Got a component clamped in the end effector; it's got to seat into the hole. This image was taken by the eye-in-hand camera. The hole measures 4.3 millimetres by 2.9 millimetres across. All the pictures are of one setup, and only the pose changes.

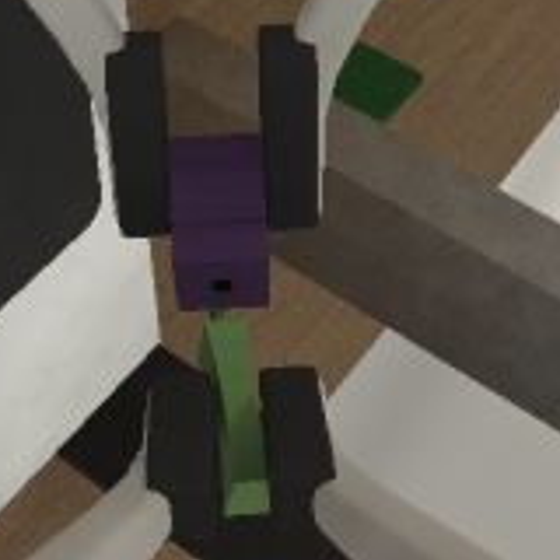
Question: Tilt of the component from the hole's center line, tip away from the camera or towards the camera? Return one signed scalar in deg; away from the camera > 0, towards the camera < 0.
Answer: +10
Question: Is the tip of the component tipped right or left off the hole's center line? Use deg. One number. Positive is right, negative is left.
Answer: -7
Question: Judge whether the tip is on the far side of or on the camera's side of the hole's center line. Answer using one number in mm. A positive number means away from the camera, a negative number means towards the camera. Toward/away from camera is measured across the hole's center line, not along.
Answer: +5.8

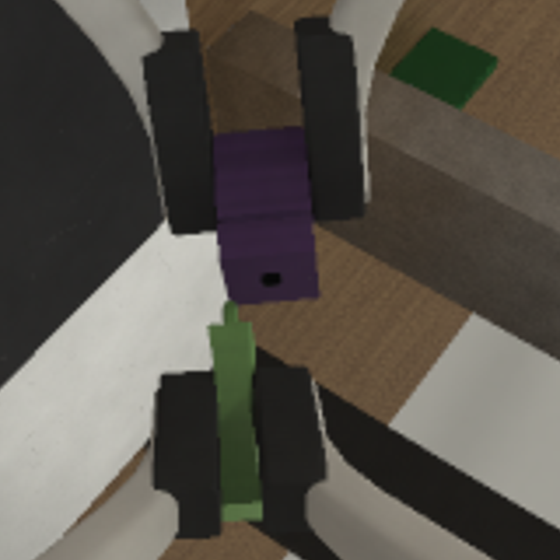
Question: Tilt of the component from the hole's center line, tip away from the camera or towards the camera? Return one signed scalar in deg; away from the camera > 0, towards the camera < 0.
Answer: -2
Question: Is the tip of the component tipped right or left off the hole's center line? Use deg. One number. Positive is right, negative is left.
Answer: 0
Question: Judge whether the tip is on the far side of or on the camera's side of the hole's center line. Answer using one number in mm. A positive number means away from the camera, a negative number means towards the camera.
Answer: +2.2

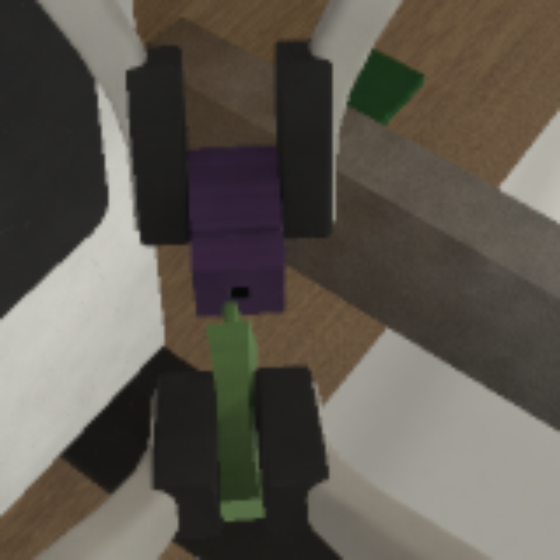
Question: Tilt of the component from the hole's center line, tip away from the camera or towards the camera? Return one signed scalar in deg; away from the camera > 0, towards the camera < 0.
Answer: 0
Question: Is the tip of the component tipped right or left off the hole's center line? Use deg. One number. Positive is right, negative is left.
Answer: 0
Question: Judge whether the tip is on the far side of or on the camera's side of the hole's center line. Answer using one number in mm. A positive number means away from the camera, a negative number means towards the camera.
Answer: -2.9

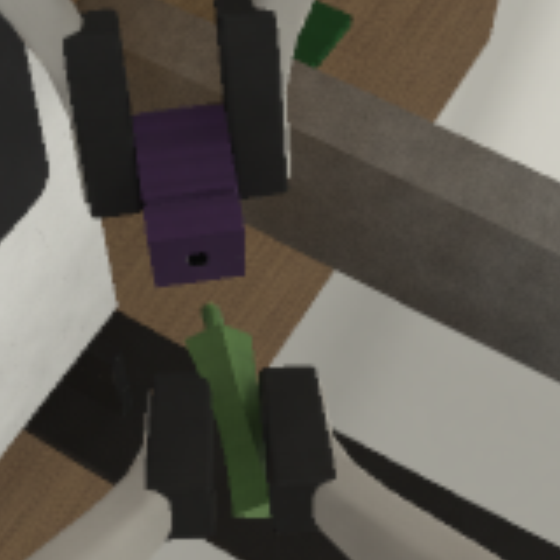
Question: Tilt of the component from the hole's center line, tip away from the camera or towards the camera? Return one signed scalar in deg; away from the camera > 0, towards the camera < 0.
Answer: -3
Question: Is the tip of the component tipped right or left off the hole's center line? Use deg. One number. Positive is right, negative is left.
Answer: -7
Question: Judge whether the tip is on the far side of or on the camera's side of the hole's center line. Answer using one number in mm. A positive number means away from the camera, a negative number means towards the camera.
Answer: +4.5

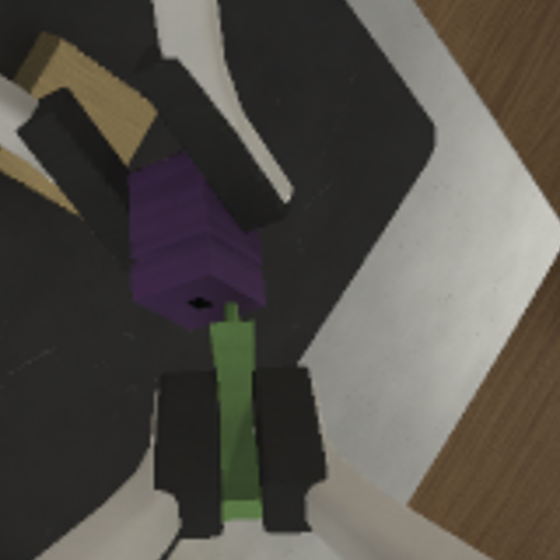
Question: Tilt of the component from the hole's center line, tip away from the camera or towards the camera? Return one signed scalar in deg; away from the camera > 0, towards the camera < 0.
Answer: +3
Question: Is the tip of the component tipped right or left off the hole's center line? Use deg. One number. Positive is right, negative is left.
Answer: +1
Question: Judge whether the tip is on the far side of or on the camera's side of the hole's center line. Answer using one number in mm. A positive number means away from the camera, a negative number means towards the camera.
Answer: -0.6

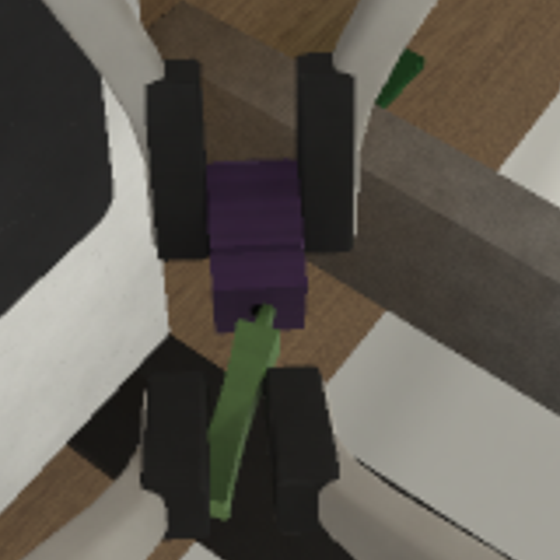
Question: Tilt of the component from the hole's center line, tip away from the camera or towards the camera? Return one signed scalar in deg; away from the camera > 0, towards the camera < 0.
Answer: 0
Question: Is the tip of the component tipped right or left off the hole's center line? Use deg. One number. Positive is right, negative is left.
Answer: +20
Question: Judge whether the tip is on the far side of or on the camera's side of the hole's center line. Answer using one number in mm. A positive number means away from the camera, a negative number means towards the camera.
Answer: -1.9
